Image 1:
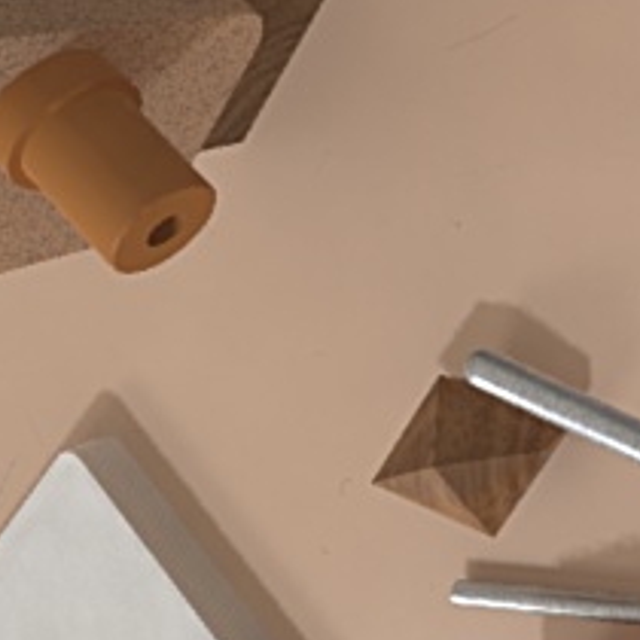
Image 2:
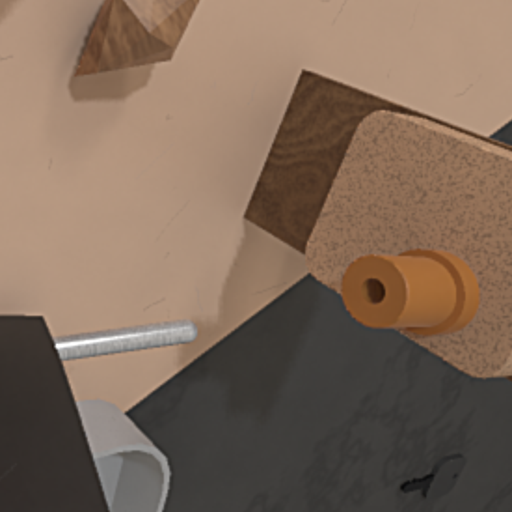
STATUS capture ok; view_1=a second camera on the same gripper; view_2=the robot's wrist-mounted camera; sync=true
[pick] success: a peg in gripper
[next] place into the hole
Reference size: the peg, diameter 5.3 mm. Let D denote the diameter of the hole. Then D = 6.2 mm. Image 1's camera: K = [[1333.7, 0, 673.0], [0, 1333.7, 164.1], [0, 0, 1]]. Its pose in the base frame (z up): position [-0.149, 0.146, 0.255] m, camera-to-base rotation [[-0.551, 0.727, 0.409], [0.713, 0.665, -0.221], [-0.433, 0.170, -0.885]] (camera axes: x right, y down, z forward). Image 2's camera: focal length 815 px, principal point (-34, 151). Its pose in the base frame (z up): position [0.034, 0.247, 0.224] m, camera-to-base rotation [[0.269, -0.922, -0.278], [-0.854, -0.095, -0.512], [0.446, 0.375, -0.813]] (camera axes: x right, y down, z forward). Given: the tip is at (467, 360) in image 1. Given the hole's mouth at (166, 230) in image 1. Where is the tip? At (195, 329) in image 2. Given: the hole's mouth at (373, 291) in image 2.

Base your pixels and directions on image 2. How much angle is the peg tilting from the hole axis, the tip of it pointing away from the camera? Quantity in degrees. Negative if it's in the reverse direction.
-19
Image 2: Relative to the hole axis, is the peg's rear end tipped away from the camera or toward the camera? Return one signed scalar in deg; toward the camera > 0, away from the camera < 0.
-19
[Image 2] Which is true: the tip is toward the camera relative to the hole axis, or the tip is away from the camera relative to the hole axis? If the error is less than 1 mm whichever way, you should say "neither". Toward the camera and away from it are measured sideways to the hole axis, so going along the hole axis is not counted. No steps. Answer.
away
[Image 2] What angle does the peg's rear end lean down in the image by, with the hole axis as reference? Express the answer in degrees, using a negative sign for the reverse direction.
6
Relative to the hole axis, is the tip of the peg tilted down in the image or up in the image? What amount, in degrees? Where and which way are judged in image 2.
6° up
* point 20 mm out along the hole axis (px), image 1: (257, 328)
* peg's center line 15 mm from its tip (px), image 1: (567, 407)
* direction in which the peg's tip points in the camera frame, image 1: [-0.91, -0.40, 0.13]
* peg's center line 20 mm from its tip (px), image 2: (114, 341)
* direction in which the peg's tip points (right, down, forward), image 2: [0.97, -0.07, 0.24]
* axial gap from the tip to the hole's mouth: 45 mm
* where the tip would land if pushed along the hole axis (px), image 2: (320, 326)
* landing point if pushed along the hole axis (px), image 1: (254, 141)
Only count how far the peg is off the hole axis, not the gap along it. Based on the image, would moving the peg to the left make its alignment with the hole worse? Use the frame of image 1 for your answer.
No
